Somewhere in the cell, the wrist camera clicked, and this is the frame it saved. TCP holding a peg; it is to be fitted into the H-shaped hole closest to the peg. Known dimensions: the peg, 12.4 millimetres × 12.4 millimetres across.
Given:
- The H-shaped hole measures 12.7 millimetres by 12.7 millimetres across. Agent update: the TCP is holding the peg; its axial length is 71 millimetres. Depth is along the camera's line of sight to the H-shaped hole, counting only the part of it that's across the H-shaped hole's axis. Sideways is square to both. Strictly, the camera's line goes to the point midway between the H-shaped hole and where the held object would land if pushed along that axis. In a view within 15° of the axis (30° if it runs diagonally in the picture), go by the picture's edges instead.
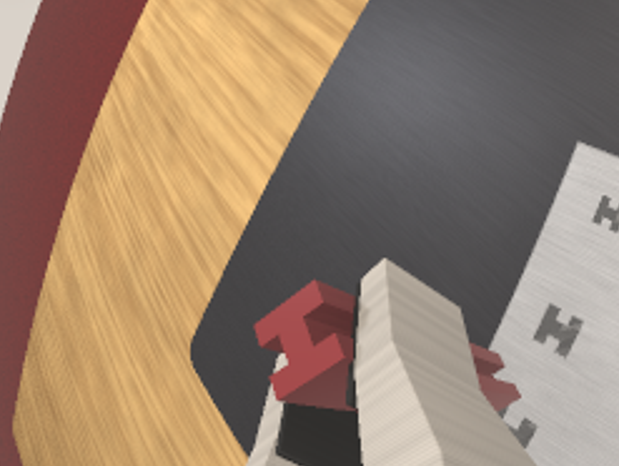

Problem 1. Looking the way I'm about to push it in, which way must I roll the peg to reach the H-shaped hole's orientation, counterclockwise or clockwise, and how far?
Counterclockwise, 28°.
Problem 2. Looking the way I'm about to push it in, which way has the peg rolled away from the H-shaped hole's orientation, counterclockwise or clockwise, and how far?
Clockwise, 28°.
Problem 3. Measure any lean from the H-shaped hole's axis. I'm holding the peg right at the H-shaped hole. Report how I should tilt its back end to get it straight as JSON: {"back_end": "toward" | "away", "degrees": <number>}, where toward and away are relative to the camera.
{"back_end": "away", "degrees": 10}
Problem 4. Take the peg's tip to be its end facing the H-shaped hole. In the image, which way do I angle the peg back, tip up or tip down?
Tip up
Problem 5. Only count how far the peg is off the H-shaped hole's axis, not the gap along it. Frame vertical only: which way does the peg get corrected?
Toward the top
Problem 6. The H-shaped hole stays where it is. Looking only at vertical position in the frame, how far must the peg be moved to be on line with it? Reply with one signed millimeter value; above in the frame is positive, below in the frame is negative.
+9.9 mm
